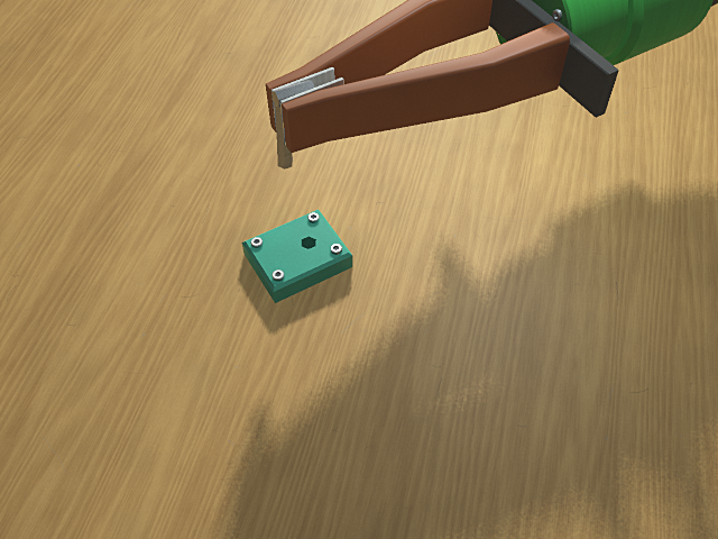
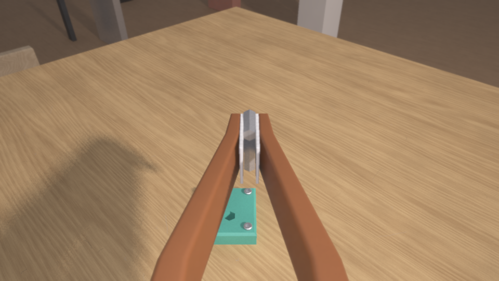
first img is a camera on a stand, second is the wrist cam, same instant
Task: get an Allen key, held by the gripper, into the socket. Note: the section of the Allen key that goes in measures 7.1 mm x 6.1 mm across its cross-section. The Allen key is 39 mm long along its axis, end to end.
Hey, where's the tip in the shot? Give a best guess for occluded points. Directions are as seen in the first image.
[285, 164]
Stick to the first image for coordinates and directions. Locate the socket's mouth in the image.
[308, 242]
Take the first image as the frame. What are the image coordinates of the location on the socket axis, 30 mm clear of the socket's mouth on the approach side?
[304, 198]
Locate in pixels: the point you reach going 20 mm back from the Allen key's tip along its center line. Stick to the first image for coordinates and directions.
[284, 127]
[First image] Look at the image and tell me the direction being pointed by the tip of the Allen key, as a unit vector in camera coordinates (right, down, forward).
[-0.05, 0.63, 0.77]
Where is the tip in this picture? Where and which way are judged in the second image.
[249, 167]
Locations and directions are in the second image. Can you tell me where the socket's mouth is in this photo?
[229, 215]
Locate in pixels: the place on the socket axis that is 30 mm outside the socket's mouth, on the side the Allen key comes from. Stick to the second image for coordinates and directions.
[227, 182]
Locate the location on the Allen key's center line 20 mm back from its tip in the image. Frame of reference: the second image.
[249, 142]
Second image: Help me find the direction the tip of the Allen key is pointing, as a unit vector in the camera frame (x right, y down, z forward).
[0.00, 0.74, 0.67]
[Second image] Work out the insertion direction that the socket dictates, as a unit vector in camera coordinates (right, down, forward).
[0.00, 0.79, 0.61]
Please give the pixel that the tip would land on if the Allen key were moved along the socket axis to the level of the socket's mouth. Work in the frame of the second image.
[249, 213]
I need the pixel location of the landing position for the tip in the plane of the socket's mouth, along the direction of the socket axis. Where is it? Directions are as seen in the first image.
[292, 226]
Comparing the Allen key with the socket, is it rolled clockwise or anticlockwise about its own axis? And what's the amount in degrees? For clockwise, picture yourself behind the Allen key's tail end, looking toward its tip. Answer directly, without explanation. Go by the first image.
0°
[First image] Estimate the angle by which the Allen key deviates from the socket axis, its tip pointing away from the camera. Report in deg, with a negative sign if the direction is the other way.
-2
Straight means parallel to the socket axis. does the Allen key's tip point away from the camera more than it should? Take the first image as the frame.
no
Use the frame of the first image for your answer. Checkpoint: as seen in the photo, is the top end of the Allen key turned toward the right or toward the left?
right
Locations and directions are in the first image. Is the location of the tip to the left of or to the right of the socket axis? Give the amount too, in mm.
7 mm left
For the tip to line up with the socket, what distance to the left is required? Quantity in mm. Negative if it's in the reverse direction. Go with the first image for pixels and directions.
-7
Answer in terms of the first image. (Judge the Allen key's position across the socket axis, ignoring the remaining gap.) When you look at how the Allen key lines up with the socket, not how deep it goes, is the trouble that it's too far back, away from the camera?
Yes
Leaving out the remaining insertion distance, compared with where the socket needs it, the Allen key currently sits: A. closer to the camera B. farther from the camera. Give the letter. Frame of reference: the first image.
B
